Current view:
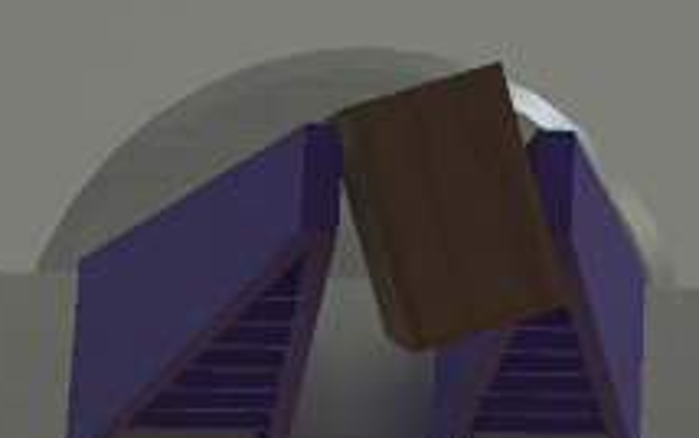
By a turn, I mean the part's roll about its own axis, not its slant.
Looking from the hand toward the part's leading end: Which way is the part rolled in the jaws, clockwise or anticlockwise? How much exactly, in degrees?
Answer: clockwise, 19°
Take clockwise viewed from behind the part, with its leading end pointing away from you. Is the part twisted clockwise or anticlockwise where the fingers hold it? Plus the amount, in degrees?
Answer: clockwise, 19°
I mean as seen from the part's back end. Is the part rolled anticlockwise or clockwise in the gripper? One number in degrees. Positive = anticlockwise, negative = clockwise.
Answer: -19
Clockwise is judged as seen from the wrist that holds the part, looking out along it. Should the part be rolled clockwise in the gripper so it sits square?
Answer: no
